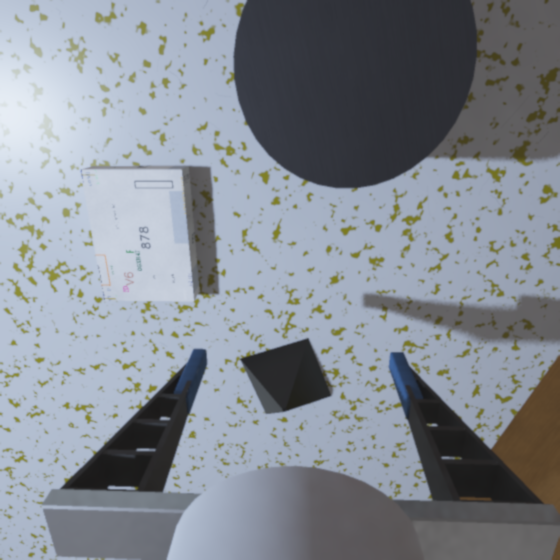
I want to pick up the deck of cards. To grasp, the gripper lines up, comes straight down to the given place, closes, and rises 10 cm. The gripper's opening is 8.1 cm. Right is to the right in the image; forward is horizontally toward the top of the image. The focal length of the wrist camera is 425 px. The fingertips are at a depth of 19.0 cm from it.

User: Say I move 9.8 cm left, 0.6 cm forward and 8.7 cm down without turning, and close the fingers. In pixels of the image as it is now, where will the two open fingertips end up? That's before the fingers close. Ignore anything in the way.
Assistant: (83, 272) and (208, 273)

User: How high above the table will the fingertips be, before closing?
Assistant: 0.7 cm

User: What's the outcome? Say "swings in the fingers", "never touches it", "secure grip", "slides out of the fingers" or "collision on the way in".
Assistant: secure grip

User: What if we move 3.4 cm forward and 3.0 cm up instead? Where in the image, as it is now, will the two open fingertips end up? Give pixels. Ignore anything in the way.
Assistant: (183, 320) and (415, 323)

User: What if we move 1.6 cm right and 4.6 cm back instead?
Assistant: (246, 438) and (414, 442)
